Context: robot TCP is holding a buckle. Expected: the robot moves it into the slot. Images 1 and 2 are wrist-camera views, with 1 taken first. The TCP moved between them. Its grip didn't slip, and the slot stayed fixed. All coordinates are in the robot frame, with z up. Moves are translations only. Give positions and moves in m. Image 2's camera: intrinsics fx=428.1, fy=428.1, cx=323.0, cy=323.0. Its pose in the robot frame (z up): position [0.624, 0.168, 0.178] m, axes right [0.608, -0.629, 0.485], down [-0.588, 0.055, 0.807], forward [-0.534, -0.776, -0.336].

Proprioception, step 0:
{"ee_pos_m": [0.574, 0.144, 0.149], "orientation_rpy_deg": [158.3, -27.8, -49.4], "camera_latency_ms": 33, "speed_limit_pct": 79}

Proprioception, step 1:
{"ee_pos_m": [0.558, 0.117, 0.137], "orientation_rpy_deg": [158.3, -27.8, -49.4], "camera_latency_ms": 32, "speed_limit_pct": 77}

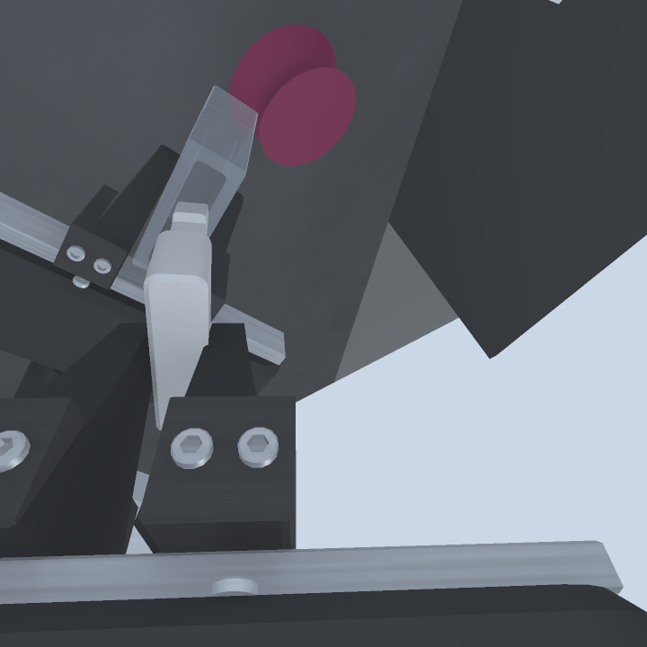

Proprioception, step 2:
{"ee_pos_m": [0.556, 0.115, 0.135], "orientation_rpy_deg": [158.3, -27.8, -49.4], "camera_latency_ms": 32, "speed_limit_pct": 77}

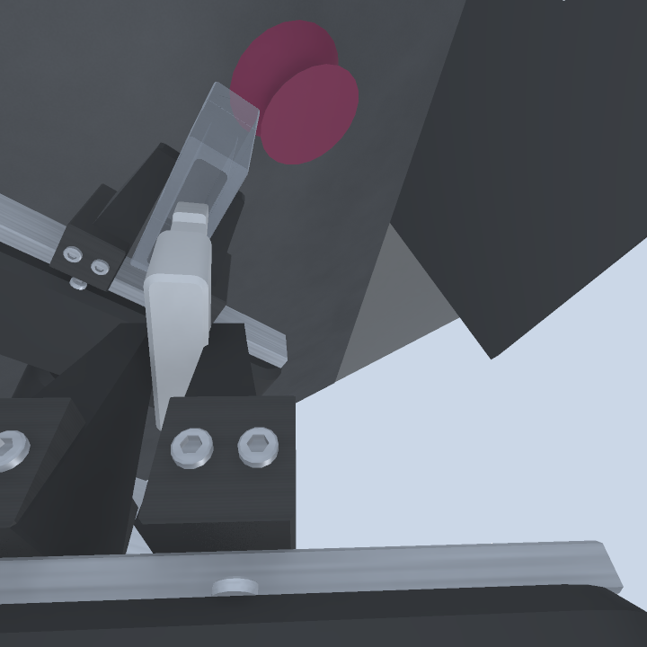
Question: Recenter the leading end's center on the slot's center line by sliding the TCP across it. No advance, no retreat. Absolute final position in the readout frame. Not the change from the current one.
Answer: [0.563, 0.120, 0.131]

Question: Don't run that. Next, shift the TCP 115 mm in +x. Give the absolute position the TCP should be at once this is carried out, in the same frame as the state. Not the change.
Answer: [0.671, 0.115, 0.135]

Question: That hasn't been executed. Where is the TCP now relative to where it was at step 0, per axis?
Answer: [-0.018, -0.029, -0.014]
